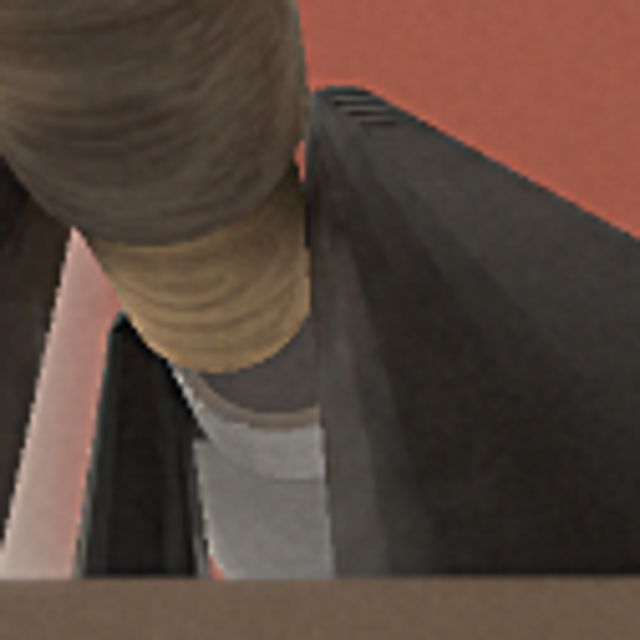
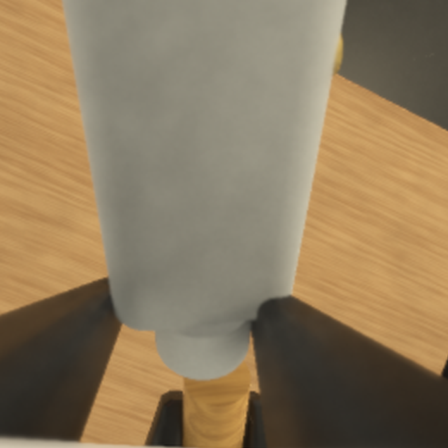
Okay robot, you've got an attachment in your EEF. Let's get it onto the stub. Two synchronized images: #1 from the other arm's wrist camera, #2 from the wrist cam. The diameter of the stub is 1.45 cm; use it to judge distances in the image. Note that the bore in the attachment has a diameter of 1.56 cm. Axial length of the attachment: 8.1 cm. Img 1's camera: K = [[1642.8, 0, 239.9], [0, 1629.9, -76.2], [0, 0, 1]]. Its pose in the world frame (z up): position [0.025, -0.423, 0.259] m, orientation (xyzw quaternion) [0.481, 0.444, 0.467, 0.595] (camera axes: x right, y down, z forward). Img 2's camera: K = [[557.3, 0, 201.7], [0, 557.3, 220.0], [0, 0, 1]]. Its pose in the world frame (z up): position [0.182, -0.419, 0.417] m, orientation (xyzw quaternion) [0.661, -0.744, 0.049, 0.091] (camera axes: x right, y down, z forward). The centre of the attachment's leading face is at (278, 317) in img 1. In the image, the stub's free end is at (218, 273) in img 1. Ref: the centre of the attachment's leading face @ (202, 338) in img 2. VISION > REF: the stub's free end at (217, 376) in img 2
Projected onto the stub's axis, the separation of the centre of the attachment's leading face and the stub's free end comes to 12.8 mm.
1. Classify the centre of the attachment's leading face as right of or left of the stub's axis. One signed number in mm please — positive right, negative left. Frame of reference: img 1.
3

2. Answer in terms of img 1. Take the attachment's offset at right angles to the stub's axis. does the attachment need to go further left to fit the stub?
yes

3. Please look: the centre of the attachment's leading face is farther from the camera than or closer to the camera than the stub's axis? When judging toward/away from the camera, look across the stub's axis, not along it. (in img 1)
Closer

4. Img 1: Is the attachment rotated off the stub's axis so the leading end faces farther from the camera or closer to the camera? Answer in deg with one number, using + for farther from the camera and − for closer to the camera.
5

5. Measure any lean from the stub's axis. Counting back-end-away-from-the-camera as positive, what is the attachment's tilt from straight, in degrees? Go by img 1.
-5 degrees
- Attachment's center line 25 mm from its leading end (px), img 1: (304, 407)
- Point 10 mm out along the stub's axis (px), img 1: (231, 309)
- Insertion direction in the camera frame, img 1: [-0.09, -0.47, -0.88]
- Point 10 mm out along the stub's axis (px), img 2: (219, 346)
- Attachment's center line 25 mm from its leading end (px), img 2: (203, 253)
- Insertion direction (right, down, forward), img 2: [-0.03, 0.78, 0.63]
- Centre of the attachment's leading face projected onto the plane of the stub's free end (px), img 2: (200, 377)
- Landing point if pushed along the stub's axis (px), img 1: (266, 272)

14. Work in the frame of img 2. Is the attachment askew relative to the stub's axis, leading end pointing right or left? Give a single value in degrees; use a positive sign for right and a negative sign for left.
1

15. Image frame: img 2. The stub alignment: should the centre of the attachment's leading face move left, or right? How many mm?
4 mm right
